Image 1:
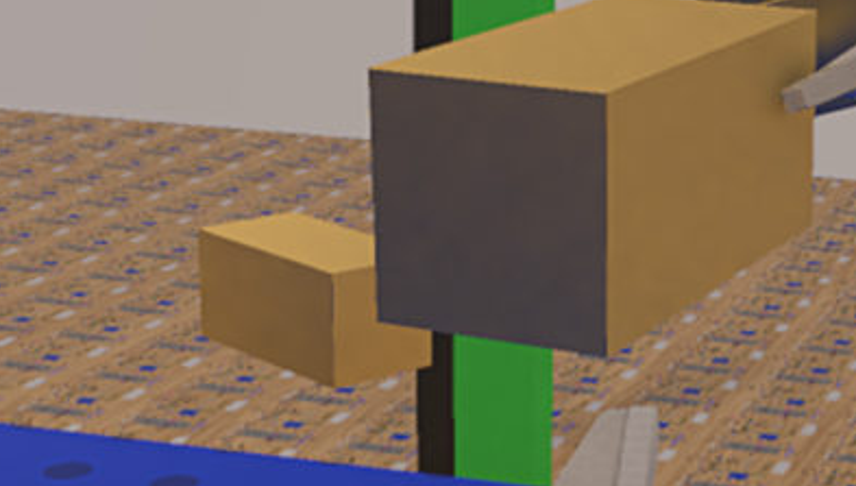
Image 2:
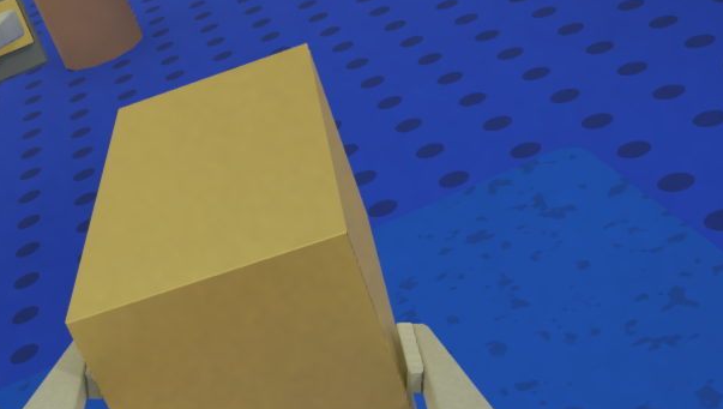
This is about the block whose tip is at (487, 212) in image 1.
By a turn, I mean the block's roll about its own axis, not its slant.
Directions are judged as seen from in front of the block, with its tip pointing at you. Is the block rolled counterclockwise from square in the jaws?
No
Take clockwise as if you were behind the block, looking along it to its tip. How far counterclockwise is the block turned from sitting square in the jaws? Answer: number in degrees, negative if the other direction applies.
19
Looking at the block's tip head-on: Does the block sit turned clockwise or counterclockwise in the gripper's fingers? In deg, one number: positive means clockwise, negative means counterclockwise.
19
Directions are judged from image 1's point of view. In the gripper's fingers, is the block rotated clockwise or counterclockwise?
Clockwise
